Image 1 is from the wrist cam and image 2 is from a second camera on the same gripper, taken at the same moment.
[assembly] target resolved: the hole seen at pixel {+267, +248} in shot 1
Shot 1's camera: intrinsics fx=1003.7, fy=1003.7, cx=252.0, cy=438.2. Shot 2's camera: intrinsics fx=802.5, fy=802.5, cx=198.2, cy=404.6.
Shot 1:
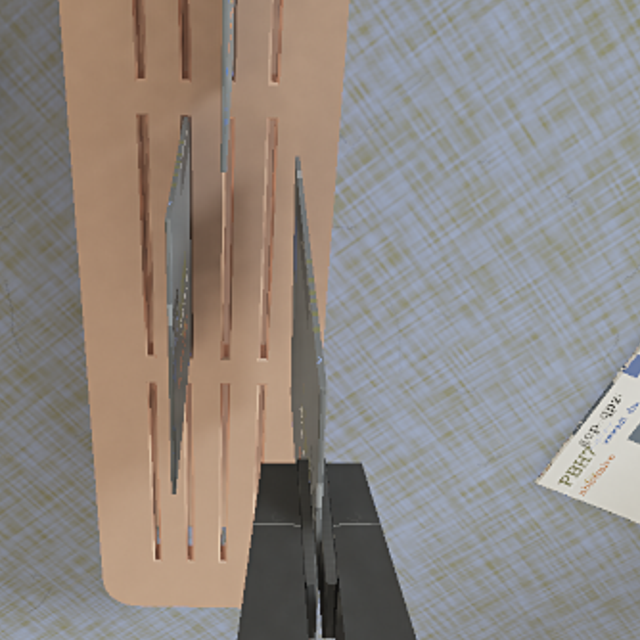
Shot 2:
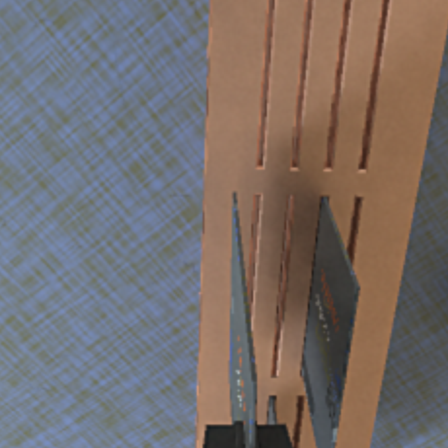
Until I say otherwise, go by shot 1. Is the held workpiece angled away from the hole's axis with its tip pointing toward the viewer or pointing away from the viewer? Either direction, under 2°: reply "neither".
neither

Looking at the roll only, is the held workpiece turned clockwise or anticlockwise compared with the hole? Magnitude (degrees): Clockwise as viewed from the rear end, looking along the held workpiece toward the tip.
Anticlockwise, 2°

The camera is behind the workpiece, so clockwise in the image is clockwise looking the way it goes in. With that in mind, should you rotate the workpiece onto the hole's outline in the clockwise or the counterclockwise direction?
Rotate it in the clockwise direction.

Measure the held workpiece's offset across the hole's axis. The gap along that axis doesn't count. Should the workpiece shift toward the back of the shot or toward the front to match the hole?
Toward the front

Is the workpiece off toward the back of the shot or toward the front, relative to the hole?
Toward the back
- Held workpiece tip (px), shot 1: (294, 283)
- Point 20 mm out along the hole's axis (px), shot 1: (268, 289)
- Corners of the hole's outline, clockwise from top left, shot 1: (269, 125), (275, 125), (266, 355), (260, 355)
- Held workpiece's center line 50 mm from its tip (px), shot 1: (305, 413)
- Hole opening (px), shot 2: (251, 291)
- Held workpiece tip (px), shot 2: (232, 291)
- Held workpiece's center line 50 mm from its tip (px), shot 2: (240, 397)
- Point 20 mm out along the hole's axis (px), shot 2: (255, 327)
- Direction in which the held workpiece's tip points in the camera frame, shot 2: [0.00, -0.57, 0.82]
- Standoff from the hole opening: 8.2 mm
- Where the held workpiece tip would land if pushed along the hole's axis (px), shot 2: (231, 277)
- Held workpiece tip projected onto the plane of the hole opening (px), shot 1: (293, 266)

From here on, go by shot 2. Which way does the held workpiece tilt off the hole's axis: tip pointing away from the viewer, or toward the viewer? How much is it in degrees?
0°
